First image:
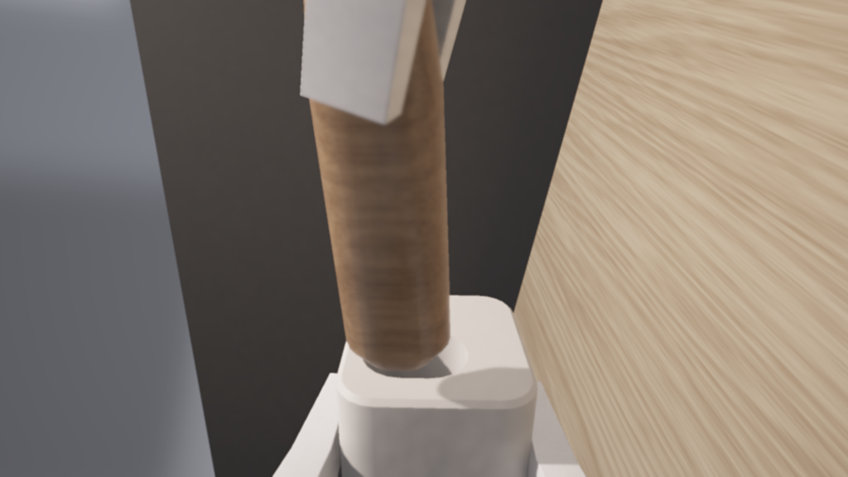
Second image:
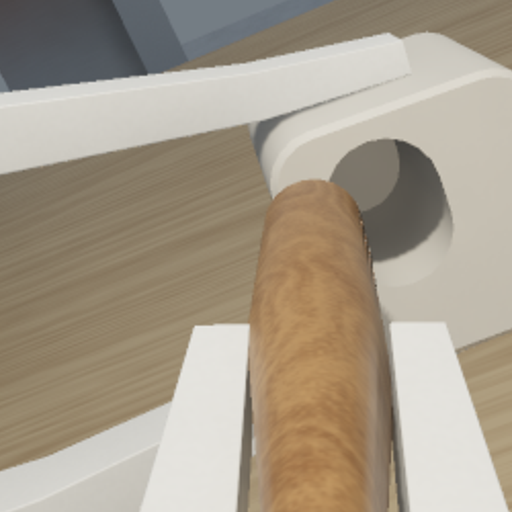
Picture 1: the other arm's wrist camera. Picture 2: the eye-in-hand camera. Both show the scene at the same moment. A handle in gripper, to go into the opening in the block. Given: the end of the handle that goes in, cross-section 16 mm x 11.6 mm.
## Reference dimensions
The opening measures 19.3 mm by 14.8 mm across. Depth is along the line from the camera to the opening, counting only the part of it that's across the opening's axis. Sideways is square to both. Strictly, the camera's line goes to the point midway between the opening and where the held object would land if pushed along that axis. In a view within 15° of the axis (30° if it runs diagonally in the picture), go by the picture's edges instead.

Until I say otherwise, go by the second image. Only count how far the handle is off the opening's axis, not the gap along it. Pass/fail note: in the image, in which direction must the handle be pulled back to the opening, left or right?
Right

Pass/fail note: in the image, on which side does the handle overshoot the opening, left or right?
Left

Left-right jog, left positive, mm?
-9.2 mm

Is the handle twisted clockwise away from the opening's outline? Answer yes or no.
Yes

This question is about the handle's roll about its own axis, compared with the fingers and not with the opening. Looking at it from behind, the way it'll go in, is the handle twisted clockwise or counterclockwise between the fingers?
counterclockwise

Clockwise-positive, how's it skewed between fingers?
-12°

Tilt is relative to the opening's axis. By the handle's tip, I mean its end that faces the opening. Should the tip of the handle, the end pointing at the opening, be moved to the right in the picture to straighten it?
No

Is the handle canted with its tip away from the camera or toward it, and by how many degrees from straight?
Tip away from the camera, 5°

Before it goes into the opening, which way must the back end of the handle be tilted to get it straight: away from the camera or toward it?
The back end must be tilted 5° away from the camera.

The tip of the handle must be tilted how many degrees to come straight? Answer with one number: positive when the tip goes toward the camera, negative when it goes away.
+5°
